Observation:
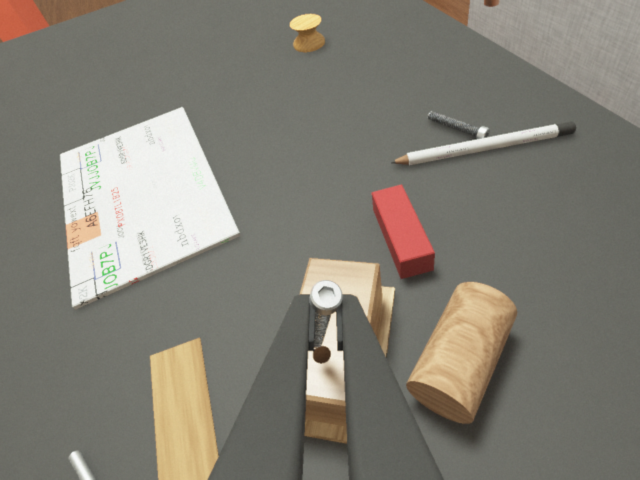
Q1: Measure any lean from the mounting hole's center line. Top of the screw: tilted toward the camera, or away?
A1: Toward
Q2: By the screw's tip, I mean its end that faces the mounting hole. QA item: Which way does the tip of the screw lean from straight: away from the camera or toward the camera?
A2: The tip leans 12° away from the camera.
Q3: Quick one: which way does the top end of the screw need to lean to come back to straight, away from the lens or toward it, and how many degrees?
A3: Away from the lens, 12°
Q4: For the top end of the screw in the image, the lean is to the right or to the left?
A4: right
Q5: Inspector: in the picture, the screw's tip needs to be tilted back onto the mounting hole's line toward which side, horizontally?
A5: Right
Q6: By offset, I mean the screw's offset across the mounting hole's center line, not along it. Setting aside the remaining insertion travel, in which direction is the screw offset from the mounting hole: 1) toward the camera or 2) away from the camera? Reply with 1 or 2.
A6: 1
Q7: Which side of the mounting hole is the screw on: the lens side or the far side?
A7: the lens side
